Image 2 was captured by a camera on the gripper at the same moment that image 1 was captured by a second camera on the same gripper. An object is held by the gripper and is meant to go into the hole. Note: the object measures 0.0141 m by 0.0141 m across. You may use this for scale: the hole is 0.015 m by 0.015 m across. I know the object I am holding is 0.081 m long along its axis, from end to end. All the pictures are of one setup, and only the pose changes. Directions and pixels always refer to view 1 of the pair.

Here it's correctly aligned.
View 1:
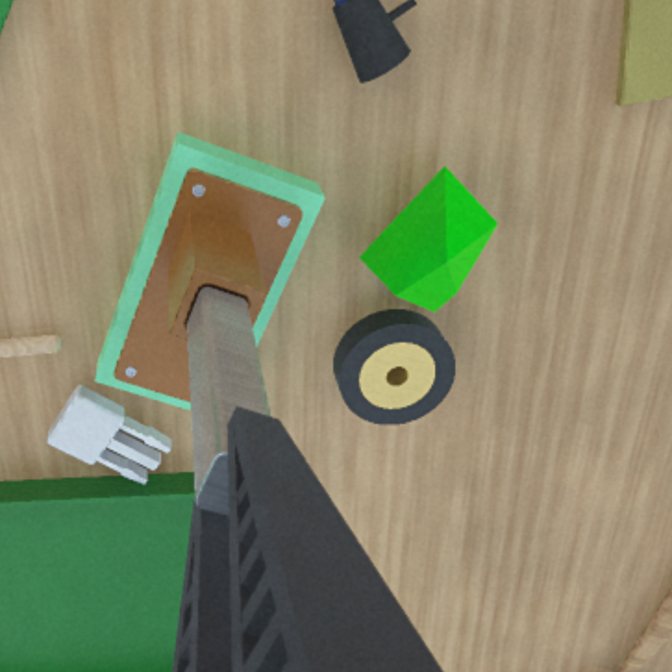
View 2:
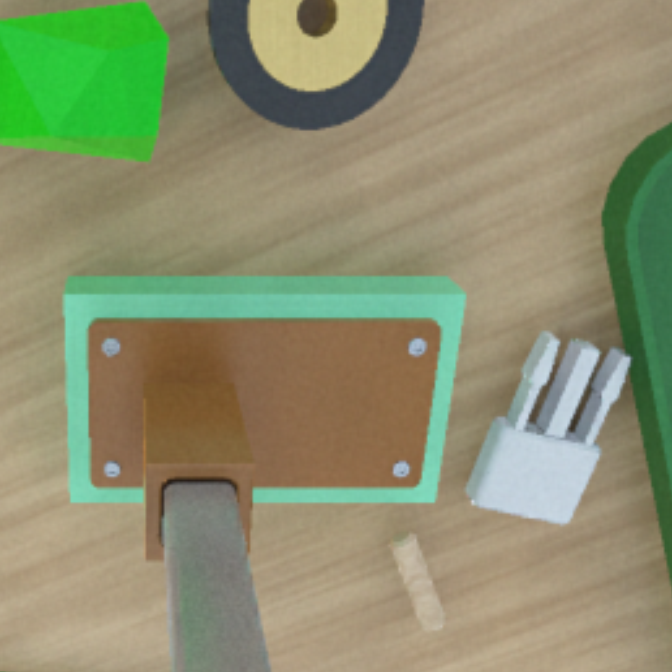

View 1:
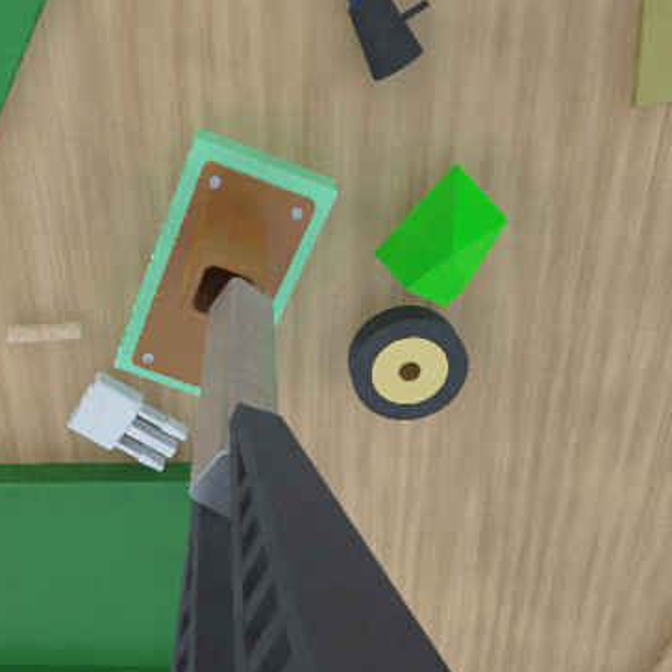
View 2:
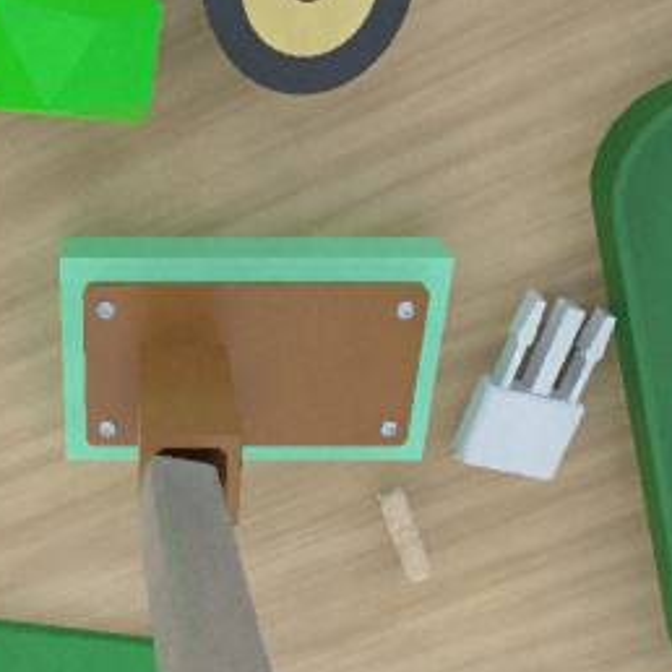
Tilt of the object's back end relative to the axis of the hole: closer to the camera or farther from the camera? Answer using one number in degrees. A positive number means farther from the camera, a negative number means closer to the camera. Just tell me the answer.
+3
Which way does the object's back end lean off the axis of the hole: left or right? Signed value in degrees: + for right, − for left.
-1
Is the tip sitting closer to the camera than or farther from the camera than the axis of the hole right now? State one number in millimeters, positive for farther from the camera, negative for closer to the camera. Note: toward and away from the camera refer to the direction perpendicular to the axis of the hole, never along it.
-1.5
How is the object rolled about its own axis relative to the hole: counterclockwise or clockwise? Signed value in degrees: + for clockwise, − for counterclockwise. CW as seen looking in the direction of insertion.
+12
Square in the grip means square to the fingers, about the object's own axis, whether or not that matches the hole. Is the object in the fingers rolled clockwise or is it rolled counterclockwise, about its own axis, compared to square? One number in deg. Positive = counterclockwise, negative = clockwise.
-12
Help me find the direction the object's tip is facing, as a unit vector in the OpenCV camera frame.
[0.09, -0.54, 0.84]
